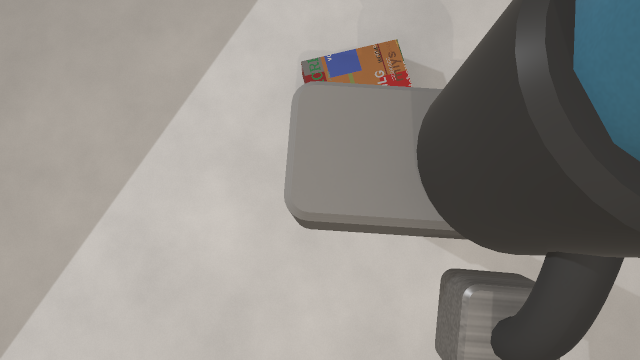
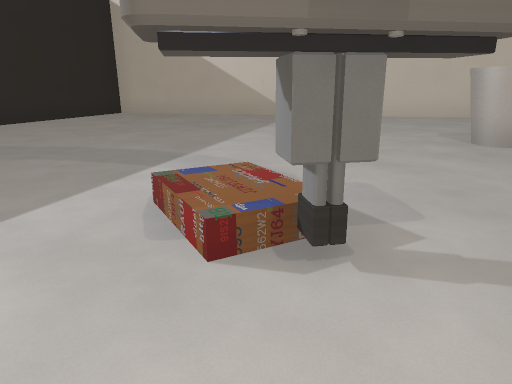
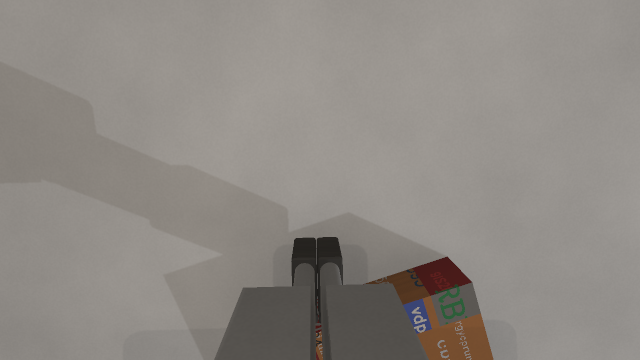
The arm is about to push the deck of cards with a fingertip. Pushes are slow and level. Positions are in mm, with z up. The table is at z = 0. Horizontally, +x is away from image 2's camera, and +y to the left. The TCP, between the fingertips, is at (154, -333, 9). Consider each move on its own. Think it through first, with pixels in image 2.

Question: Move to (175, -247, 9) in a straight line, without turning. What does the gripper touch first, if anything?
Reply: Path of the gripper's tip: (320, 235) to (139, 220)
Height above the table: 9 mm to 9 mm
After 7 mm, a finger hits the deck of cards at (282, 204).
Answer: The deck of cards

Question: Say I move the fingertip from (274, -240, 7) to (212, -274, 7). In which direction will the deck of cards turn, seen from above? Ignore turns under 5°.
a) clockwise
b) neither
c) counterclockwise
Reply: Center of mass: (232, 198)
Path: (170, 177) to (203, 201)
Looking along the push, its line passes 13 mm right of the center of mass.
Pushing on the right turns it counterclockwise.
Answer: c

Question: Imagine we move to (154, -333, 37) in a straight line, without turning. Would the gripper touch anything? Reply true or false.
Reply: Path of the gripper's tip: (320, 235) to (322, 172)
Height above the table: 9 mm to 37 mm
Nothing is in the way.
Answer: false

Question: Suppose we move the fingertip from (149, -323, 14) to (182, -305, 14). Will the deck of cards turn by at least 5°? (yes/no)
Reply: Center of mass: (232, 198)
Path: (298, 229) to (256, 205)
The line of the push goes through the center of mass.
That leaves almost no lever to turn it.
Answer: no
